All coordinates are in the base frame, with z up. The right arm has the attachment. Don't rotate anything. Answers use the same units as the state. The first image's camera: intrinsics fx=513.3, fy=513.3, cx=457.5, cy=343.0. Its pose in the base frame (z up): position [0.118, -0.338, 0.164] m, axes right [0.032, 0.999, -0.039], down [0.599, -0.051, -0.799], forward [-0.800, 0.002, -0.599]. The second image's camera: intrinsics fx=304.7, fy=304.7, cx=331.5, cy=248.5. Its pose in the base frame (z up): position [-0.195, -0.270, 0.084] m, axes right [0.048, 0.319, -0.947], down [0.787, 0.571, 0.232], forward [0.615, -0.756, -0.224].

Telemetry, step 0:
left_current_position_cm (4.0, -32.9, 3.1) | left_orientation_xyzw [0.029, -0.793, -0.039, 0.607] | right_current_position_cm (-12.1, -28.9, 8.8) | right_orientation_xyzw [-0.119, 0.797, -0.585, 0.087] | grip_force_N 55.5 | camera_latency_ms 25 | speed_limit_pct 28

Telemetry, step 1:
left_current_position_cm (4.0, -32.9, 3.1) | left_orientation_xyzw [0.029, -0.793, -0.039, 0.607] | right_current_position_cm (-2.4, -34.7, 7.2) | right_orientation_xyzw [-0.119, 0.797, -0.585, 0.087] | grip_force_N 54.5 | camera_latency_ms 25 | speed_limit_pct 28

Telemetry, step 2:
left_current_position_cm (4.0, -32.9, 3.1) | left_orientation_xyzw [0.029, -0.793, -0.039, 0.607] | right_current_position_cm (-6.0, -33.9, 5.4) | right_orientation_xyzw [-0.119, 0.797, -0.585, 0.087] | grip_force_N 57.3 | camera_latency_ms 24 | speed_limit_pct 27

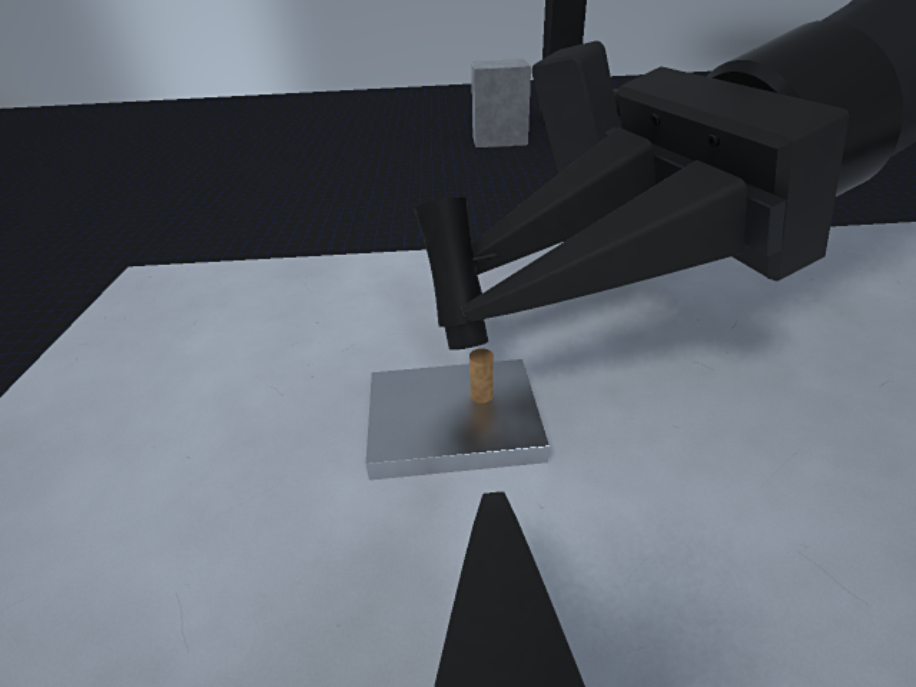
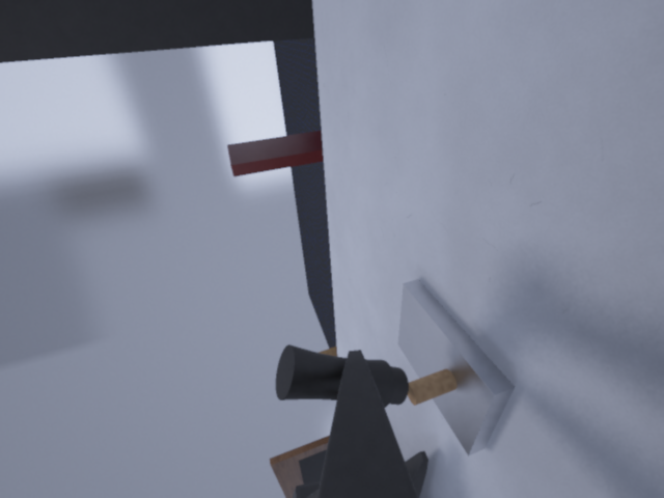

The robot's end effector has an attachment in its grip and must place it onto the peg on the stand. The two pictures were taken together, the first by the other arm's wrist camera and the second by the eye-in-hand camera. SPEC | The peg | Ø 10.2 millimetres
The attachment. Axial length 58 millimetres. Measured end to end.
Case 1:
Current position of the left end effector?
(4.0, -32.9, 3.1)
